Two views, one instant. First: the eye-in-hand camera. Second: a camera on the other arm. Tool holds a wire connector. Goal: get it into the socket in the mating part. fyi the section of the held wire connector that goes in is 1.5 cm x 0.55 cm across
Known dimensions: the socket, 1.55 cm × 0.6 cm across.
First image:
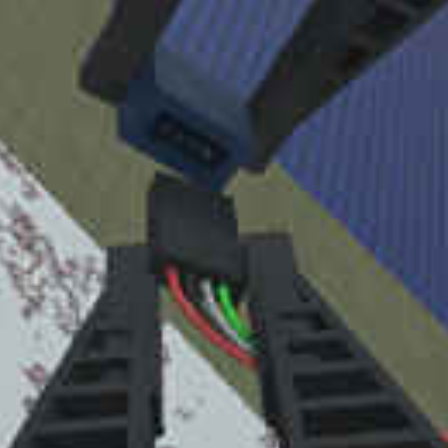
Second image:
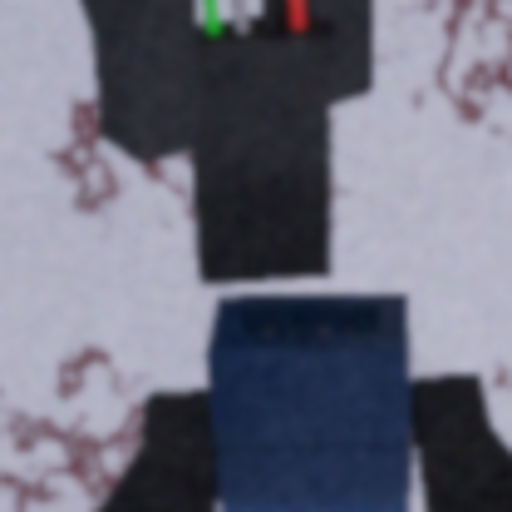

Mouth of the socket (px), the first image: (188, 143)
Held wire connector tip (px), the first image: (189, 195)
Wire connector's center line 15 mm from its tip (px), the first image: (193, 237)
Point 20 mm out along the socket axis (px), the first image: (196, 200)
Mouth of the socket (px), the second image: (309, 320)
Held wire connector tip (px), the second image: (263, 271)
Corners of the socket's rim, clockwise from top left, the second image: (242, 307), (379, 305), (377, 333), (237, 335)
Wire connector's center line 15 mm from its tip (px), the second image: (259, 151)
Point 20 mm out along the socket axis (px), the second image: (298, 155)
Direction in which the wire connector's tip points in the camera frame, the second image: [0.00, 0.82, 0.57]
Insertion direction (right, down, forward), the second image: [0.04, 0.83, 0.56]
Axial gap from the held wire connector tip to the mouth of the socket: 0.0019 m
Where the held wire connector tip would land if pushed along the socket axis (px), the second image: (264, 286)
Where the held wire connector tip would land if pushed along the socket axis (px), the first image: (189, 190)

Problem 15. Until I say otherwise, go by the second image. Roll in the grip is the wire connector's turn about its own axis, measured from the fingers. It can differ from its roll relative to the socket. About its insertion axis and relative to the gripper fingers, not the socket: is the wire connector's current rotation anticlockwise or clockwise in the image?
clockwise

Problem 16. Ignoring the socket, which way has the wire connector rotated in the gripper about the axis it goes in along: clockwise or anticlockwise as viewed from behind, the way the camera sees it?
clockwise

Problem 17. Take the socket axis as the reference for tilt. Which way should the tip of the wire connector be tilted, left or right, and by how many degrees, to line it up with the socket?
Right, 3 degrees

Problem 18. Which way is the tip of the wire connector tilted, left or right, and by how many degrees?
Left, 3 degrees

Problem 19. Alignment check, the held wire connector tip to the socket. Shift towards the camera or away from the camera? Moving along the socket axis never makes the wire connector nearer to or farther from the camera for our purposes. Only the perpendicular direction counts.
Towards

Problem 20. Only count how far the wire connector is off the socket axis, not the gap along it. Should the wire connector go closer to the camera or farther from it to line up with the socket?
Closer

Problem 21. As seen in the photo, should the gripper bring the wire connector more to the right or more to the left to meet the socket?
It should bring it more to the right.

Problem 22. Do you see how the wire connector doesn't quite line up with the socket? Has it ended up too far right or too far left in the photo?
It's ended up too far left.

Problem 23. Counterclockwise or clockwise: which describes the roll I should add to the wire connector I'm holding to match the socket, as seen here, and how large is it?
Clockwise, 12°.
